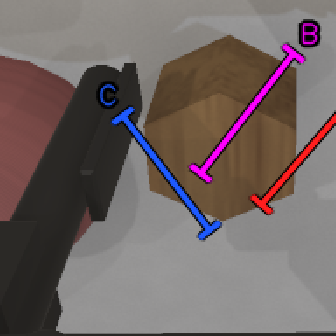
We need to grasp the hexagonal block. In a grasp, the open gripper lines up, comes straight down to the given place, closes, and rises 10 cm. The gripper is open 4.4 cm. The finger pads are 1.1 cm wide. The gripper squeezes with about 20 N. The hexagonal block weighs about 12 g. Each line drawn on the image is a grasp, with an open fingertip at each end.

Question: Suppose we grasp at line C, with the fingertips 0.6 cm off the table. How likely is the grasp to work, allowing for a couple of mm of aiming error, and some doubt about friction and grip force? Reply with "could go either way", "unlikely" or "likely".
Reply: unlikely
